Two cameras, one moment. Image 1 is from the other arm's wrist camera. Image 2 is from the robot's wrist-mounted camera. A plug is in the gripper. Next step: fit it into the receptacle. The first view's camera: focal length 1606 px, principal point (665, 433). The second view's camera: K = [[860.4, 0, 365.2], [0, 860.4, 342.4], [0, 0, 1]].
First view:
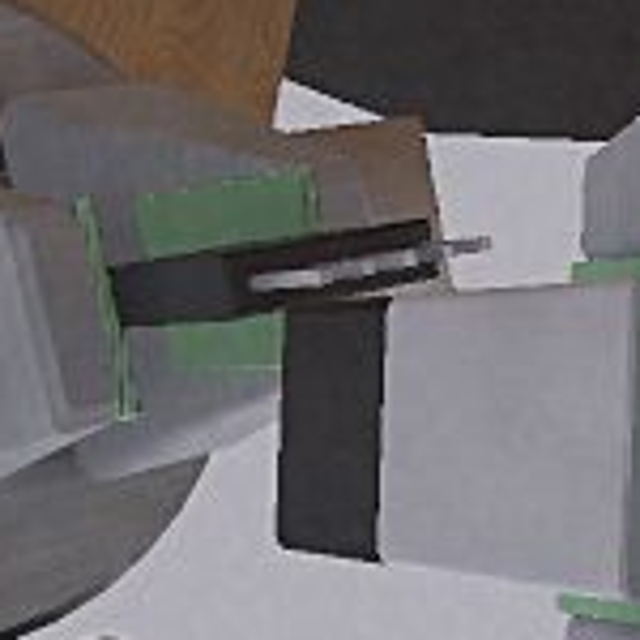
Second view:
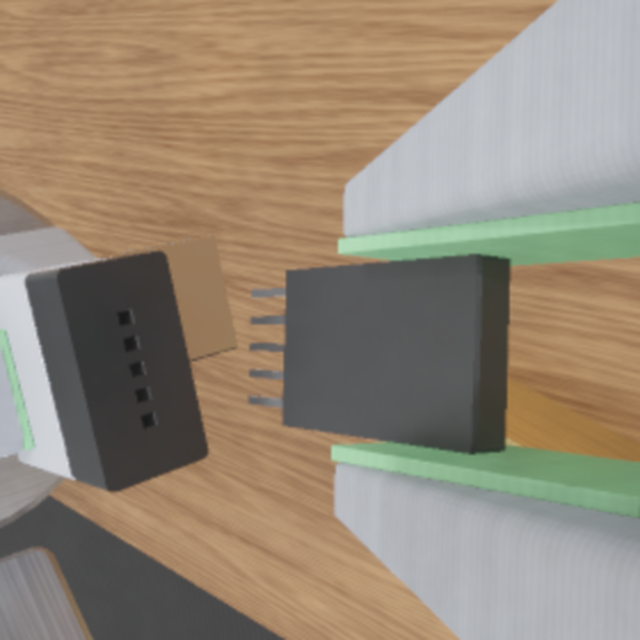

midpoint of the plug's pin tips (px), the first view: (409, 259)
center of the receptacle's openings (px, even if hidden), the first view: (474, 433)
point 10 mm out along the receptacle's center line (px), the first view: (366, 429)
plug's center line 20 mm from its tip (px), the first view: (230, 277)
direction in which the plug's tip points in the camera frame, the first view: [0.67, 0.02, -0.74]
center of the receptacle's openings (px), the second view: (137, 369)
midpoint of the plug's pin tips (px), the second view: (253, 346)
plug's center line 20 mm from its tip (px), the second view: (393, 351)
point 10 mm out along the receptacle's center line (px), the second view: (189, 374)
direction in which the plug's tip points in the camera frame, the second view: [-0.65, -0.01, 0.76]
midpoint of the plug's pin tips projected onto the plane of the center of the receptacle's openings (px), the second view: (217, 345)
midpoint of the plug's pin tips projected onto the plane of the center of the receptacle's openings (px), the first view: (483, 251)

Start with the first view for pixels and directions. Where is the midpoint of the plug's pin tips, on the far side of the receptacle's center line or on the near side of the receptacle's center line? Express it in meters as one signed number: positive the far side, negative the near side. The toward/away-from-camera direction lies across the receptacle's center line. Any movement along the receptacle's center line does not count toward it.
0.0010

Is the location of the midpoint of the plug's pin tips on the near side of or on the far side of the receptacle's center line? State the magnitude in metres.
0.0010 m to the far side

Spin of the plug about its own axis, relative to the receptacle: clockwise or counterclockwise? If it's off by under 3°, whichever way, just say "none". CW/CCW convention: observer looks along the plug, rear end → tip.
clockwise
